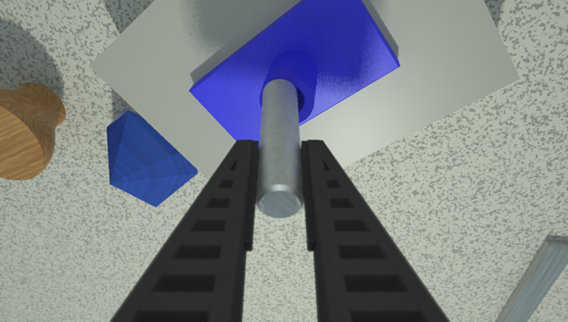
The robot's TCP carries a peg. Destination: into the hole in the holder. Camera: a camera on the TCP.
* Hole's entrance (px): (286, 101)
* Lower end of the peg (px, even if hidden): (279, 93)
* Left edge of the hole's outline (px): (269, 97)
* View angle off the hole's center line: 29°
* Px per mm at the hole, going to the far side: 2.5
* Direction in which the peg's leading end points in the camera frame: [0.00, -0.65, 0.76]
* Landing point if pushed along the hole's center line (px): (280, 90)
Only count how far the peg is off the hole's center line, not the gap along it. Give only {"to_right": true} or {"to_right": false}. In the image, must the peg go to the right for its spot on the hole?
{"to_right": true}
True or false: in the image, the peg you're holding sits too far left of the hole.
True
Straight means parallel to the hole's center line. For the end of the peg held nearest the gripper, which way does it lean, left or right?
right
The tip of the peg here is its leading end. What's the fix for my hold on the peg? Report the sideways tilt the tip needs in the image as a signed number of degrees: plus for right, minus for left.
8°
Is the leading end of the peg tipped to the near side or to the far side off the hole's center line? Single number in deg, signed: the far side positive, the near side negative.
-2
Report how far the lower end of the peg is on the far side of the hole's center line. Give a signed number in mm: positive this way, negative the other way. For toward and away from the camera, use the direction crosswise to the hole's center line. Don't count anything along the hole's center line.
-3.7
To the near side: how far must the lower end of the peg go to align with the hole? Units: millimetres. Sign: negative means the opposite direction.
-3.7
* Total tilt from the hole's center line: 8°
